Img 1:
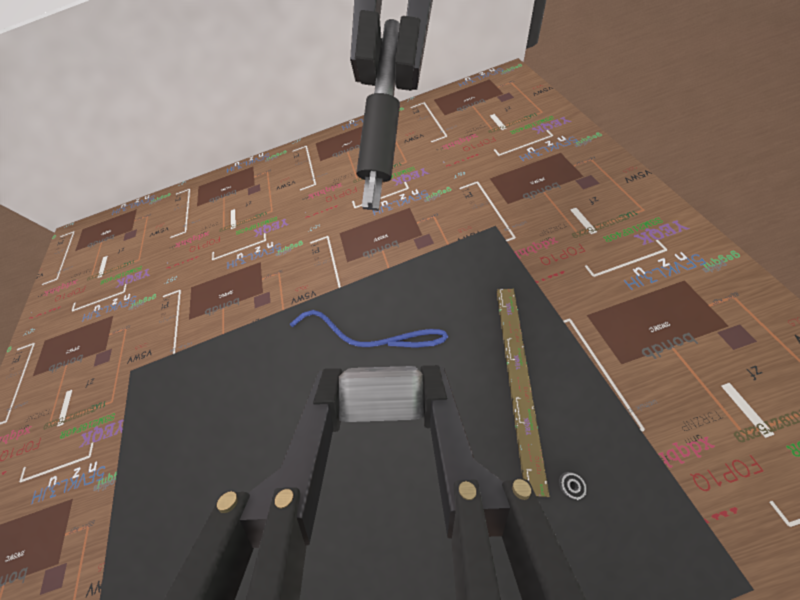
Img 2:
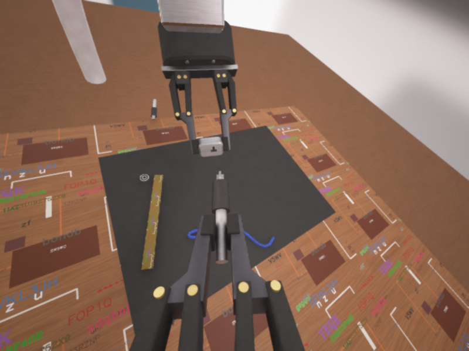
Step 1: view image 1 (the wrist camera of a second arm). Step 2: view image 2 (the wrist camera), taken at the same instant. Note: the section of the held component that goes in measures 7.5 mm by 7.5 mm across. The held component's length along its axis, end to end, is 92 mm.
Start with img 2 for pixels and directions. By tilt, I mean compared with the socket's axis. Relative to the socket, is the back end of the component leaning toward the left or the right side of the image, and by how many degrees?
Toward the left side, 7 degrees
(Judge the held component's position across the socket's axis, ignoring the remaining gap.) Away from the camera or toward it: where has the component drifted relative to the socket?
Toward it
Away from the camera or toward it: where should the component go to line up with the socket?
Away from it
